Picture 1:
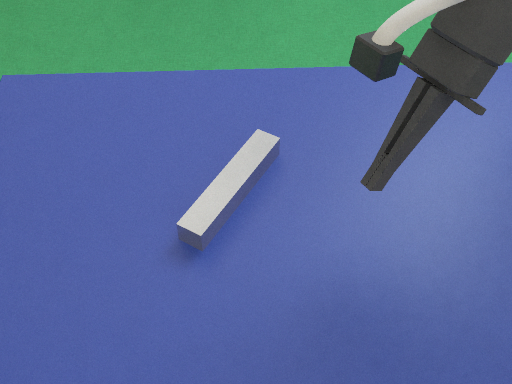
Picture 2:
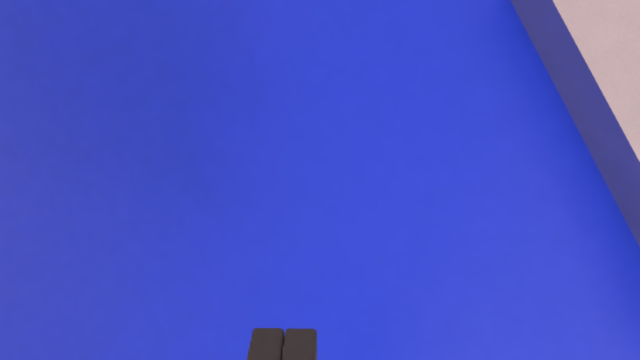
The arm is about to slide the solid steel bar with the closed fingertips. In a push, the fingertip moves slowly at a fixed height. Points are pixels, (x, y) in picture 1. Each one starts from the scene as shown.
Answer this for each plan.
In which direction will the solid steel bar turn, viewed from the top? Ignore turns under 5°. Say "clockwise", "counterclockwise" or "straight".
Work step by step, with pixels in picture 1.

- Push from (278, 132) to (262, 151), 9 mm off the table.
Center of mass: (231, 186)
The line of the push goes through the center of mass.
That leaves almost no lever to turn it.
Answer: straight

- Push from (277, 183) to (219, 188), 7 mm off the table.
Center of mass: (231, 186)
Looking along the push, its line passes 3 mm right of the center of mass.
The fingertip meets that side 38° from head-on, so it slides along it, and the force ends up right of the center of mass.
That turns it counterclockwise.
Answer: counterclockwise
